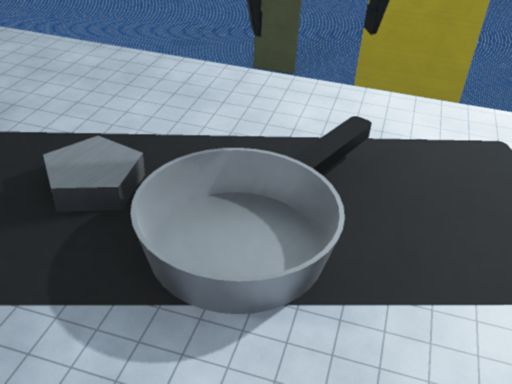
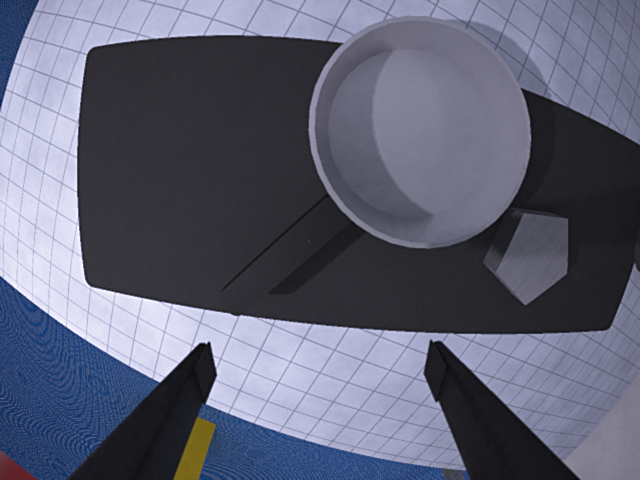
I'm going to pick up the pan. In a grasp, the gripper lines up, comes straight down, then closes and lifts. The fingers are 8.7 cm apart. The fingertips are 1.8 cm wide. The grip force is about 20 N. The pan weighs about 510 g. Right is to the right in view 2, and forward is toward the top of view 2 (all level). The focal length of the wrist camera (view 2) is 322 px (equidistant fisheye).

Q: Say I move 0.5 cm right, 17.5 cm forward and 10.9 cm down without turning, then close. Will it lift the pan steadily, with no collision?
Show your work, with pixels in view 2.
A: Open fingertips: (261, 16) and (391, 16)
Their height above the table: 2.3 cm
Way in: a finger hits the pan at (398, 18).
Answer: No.
